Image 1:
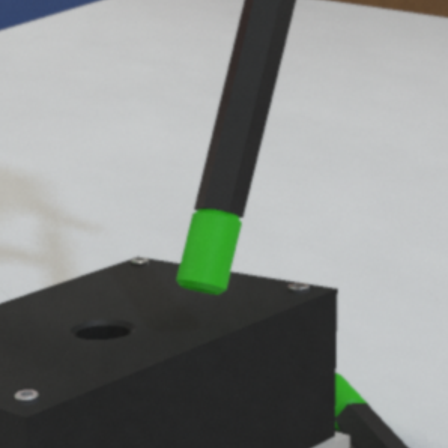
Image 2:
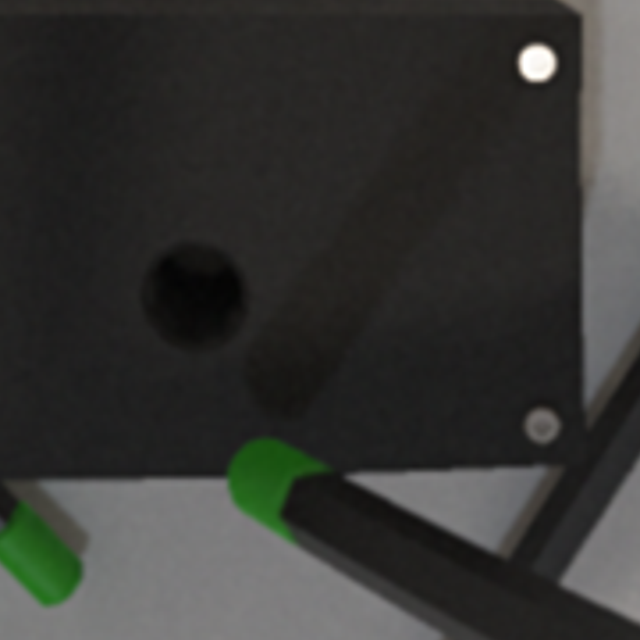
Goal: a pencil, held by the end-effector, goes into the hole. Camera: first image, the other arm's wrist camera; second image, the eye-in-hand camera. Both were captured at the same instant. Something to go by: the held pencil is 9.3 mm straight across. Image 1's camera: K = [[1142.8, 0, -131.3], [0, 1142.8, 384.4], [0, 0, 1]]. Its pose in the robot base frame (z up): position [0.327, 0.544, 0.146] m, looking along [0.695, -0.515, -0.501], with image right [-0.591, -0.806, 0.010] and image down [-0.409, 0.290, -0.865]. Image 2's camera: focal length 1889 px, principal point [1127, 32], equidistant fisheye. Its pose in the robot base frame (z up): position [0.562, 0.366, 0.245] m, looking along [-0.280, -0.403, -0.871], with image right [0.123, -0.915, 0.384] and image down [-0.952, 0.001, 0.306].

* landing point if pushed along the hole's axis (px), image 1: [200, 336]
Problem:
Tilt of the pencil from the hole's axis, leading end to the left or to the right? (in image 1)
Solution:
left
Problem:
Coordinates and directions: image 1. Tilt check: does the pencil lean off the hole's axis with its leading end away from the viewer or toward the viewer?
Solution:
toward
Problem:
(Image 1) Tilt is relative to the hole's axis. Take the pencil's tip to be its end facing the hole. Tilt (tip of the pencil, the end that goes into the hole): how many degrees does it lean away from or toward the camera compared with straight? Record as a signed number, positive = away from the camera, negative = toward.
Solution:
-21°
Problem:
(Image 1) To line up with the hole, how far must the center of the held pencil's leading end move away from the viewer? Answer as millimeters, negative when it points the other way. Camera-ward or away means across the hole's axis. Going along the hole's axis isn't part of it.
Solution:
7.4
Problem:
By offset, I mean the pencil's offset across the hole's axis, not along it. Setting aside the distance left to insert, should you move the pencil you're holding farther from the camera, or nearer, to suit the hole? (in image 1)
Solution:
Farther
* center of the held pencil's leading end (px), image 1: [199, 290]
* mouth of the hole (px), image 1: [102, 329]
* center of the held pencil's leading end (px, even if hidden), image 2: [260, 476]
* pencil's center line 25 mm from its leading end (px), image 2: [358, 532]
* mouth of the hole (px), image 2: [195, 297]
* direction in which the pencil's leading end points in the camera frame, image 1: [-0.22, 0.97, 0.05]
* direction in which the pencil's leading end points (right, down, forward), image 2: [-0.76, -0.04, 0.64]
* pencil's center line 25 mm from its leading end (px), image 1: [231, 160]
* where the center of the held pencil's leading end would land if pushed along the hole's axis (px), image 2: [263, 452]
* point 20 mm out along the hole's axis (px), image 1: [97, 232]
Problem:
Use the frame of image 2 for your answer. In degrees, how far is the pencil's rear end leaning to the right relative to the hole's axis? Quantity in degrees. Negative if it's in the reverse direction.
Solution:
25
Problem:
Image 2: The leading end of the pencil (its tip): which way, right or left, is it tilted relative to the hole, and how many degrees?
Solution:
Left, 25°
